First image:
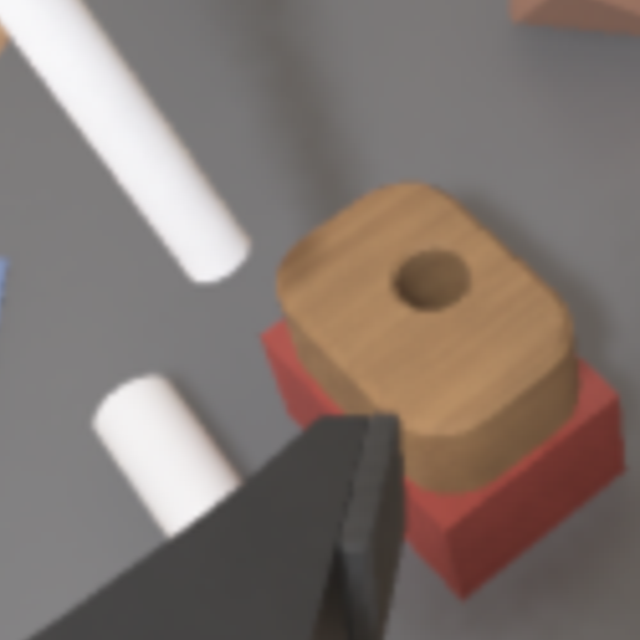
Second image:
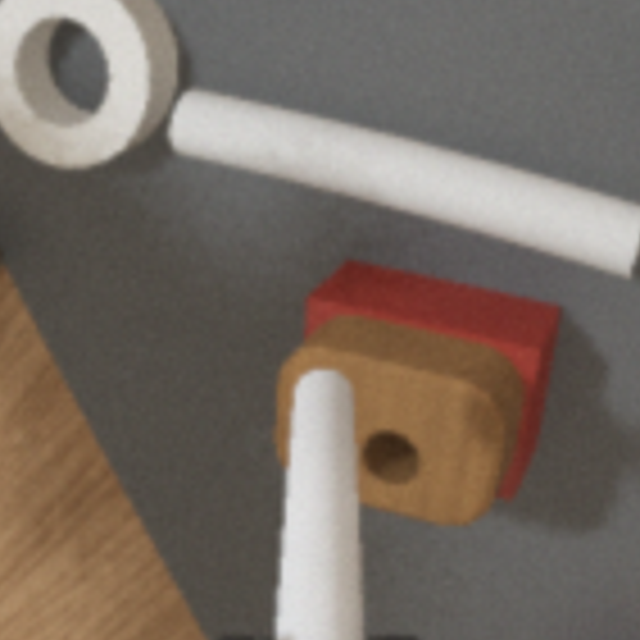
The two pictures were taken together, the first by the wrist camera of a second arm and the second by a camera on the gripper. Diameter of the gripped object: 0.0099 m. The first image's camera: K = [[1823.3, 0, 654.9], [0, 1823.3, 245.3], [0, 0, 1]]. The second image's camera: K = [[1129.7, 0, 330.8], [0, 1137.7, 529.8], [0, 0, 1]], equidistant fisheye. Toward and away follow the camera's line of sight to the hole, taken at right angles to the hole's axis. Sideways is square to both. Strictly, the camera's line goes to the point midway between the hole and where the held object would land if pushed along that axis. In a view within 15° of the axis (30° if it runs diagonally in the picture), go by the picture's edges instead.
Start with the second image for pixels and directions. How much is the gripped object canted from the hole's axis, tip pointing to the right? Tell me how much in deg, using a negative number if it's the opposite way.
-15
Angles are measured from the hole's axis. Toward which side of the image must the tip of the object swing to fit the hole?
Right
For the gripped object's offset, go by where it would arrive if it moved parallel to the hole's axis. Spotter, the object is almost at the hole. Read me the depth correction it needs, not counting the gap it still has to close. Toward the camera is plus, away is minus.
-29.9 mm
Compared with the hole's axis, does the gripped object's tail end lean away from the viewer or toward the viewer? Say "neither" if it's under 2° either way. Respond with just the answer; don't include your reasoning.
Toward
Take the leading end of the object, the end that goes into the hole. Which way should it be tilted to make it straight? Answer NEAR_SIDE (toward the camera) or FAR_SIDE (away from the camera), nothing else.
NEAR_SIDE
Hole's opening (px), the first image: [432, 276]
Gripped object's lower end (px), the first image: [219, 256]
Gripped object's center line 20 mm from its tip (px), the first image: [147, 157]
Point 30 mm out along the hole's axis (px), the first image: [408, 165]
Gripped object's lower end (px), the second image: [324, 396]
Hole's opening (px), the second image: [390, 461]
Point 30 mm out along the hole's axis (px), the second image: [342, 534]
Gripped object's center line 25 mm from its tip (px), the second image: [323, 458]
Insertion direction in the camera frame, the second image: [0.35, -0.52, 0.78]
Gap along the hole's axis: 40.2 mm
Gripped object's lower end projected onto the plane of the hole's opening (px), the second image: [396, 311]
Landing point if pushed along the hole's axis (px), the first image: [273, 402]
